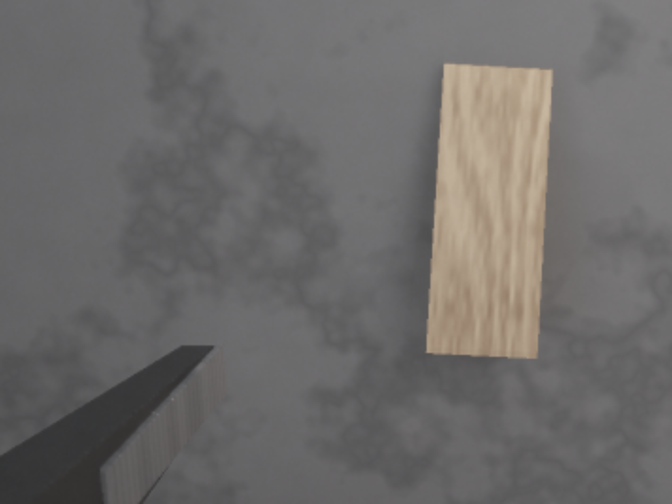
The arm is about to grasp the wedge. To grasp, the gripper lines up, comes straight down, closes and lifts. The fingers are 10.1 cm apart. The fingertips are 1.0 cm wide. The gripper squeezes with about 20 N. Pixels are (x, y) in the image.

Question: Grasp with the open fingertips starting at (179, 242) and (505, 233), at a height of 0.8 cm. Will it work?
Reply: No.
